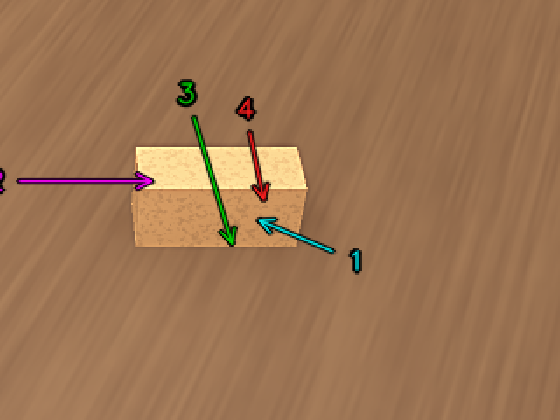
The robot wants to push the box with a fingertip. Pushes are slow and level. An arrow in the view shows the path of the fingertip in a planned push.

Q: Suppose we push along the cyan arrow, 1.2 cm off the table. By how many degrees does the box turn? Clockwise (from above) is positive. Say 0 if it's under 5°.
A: -17
